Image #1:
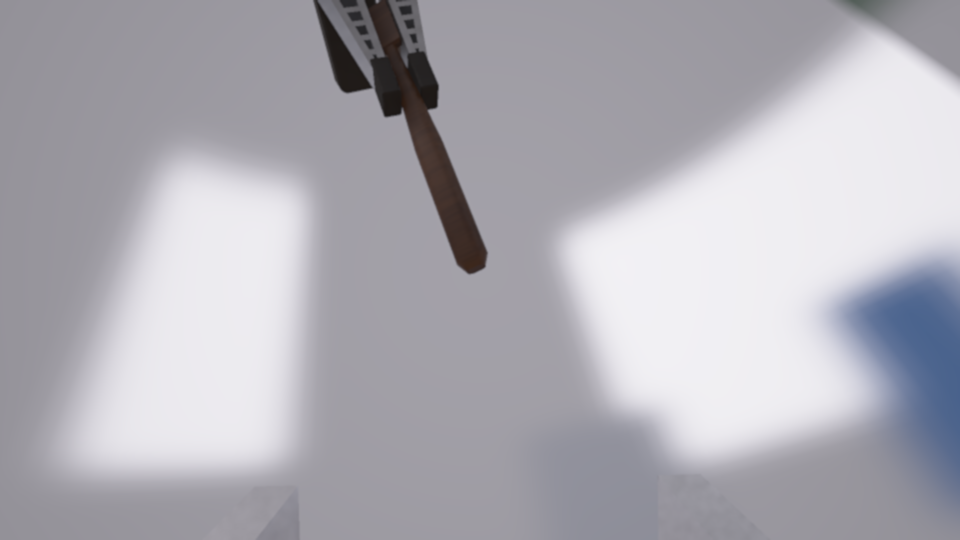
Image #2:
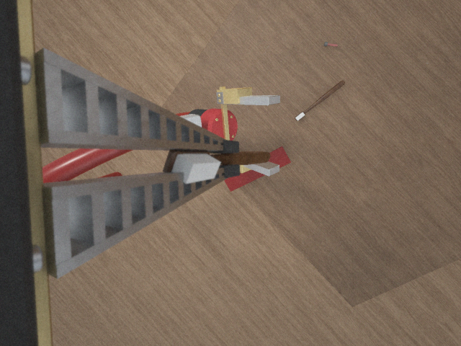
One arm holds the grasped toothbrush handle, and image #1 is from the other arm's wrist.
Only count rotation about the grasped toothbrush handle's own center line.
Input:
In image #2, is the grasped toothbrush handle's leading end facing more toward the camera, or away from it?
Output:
away
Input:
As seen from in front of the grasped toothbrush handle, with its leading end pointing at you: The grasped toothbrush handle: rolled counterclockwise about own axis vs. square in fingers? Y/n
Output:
yes
